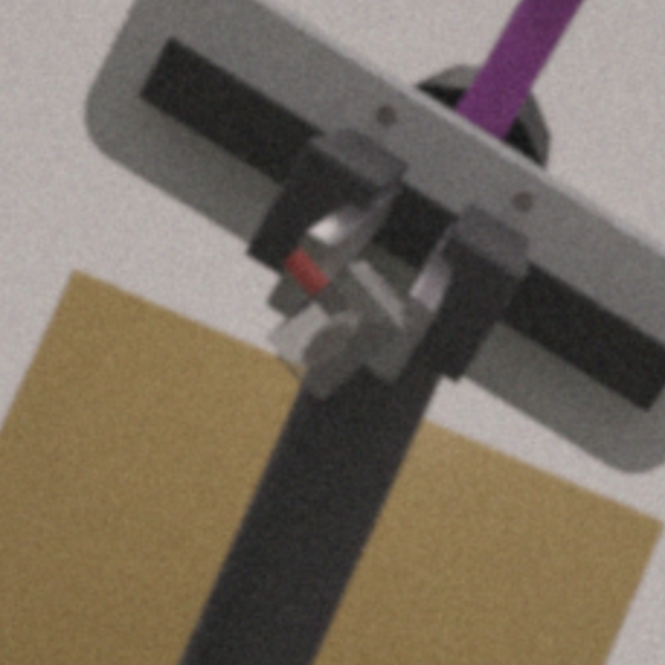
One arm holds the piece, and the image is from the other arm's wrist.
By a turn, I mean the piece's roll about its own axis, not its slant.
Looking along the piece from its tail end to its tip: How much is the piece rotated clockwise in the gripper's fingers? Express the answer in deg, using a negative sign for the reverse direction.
-18
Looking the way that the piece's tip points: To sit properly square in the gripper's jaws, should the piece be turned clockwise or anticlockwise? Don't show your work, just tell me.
Clockwise
